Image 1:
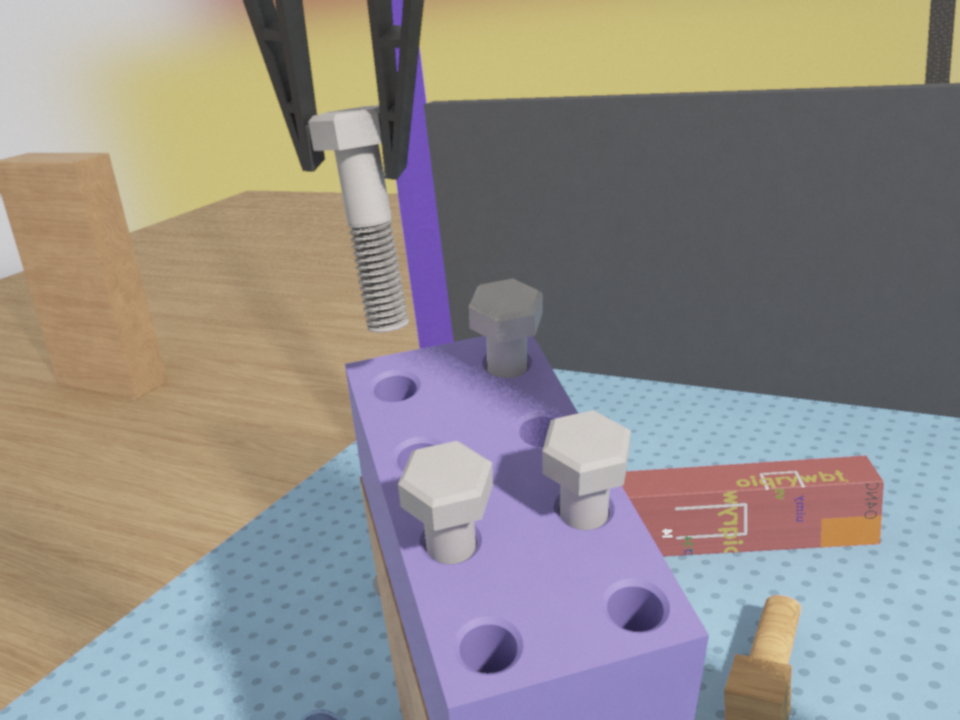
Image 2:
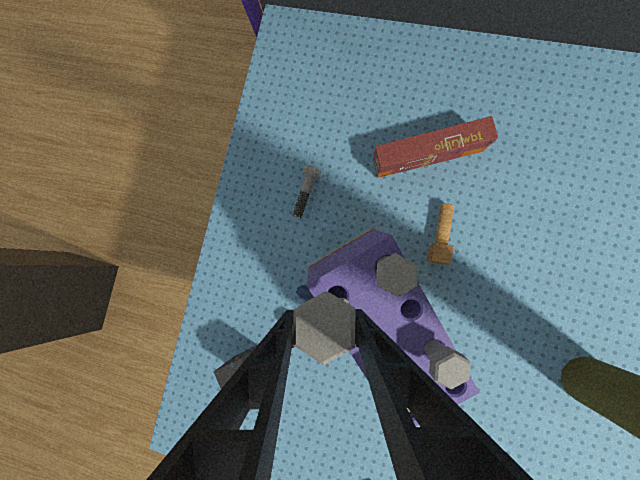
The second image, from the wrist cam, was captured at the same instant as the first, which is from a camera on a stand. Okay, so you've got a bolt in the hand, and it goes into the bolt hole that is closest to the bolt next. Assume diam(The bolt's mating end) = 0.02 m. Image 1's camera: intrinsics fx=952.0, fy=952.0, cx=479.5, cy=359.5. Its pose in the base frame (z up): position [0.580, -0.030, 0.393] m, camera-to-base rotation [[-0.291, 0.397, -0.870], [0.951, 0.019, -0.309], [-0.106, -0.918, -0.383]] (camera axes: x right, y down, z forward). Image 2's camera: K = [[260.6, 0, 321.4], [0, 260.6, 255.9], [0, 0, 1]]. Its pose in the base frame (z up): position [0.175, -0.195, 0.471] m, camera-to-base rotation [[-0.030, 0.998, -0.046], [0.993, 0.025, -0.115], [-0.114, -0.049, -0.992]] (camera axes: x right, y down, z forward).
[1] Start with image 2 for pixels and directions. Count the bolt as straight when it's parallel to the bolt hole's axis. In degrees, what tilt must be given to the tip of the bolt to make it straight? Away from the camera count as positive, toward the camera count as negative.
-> -18°
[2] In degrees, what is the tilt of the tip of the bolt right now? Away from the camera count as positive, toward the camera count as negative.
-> +18°
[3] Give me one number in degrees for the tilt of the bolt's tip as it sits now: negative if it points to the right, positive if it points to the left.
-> -6°
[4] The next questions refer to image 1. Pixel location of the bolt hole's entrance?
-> x=394, y=385
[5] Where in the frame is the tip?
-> x=388, y=325
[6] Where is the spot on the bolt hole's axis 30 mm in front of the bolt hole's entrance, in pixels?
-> x=389, y=334
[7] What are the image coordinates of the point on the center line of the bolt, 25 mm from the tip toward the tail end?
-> x=378, y=272
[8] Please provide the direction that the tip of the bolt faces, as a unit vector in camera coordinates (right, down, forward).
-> [0.14, 0.94, 0.33]
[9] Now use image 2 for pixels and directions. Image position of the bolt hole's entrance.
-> x=337, y=296
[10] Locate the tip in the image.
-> x=340, y=309
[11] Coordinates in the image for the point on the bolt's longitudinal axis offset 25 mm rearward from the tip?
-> x=337, y=312
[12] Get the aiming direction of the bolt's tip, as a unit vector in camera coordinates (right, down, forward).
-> [0.16, 0.10, 0.98]
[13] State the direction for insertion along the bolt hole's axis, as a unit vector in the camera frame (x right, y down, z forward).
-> [-0.02, -0.18, 0.98]
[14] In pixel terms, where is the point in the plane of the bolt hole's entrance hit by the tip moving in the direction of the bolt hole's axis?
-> x=337, y=295
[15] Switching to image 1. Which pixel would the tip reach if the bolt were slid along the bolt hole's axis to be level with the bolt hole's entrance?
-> x=394, y=385
